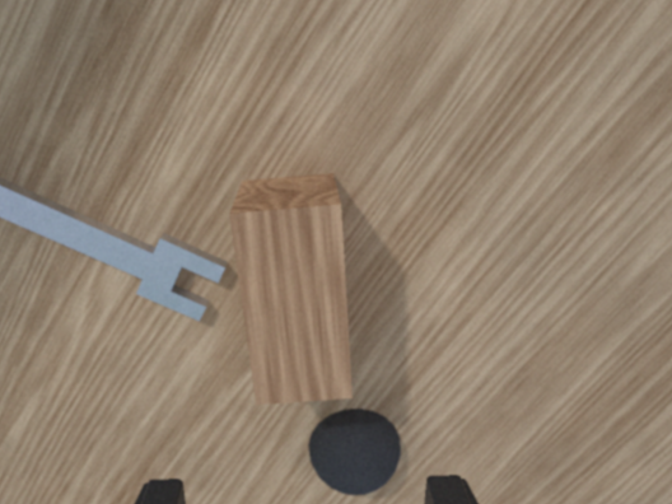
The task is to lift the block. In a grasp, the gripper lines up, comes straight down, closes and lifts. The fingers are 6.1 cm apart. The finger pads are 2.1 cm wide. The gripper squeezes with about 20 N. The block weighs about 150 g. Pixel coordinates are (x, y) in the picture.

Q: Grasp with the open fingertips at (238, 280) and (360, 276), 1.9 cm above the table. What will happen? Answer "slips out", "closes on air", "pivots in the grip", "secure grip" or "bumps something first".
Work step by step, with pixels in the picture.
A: Way in: clear.
The fingers overlap it by 3.8 cm from their tips.
Width at the pads: 4.6 cm
Once gripped, the pads press on it head-on.
Weight: about 150 g
Center of mass: (295, 286), 0.1 cm horizontally from the middle of where it's gripped
The pads can hold that.
Answer: secure grip
